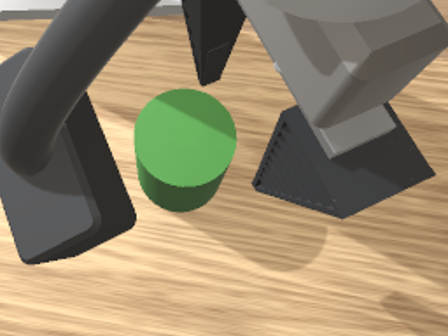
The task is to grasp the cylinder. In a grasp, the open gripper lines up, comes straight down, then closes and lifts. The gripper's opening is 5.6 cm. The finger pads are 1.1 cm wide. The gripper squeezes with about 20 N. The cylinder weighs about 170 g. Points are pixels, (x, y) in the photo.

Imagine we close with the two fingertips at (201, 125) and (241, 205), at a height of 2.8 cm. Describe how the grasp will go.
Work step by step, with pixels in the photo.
Way in: a finger hits the cylinder at (198, 102).
Answer: A finger hits the cylinder on the way in.
